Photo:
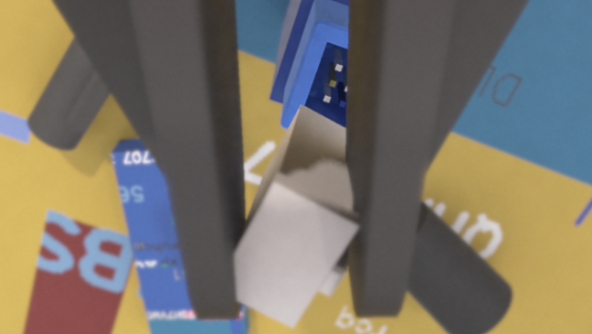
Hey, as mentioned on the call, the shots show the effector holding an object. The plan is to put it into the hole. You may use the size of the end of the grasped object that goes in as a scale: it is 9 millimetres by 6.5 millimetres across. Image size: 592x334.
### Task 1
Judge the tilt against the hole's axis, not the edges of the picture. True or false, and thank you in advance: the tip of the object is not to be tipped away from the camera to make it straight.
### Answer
True
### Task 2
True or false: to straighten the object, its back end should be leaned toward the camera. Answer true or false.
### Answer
false
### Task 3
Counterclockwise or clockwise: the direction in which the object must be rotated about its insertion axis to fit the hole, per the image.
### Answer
counterclockwise
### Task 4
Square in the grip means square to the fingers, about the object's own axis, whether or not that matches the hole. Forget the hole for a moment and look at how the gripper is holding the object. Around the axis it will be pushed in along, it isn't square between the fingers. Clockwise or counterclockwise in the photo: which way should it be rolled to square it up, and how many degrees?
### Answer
counterclockwise, 28 degrees
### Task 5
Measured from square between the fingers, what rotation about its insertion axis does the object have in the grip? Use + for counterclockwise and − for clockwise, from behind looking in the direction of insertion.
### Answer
-28°
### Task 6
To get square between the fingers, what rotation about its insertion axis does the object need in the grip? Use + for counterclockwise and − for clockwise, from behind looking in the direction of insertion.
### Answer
28°
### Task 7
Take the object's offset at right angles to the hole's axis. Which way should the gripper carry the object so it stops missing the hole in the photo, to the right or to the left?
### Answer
It should carry it to the right.
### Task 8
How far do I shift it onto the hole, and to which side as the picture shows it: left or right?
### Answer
3.9 mm to the right
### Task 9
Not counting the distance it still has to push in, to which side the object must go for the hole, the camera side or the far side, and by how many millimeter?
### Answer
To the camera side, 3.5 mm.
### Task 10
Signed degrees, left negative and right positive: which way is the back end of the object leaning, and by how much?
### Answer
-4°
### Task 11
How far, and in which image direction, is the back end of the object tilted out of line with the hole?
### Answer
4° to the left
